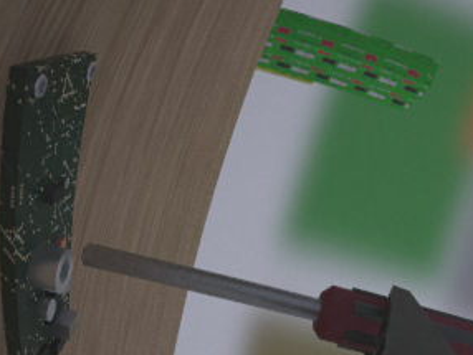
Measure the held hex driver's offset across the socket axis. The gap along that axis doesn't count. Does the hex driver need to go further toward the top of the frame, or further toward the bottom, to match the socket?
Further toward the bottom
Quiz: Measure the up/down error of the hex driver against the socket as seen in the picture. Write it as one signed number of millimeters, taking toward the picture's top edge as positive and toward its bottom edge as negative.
+7.2 mm
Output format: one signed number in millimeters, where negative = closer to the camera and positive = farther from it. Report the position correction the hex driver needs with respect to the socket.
-8.3
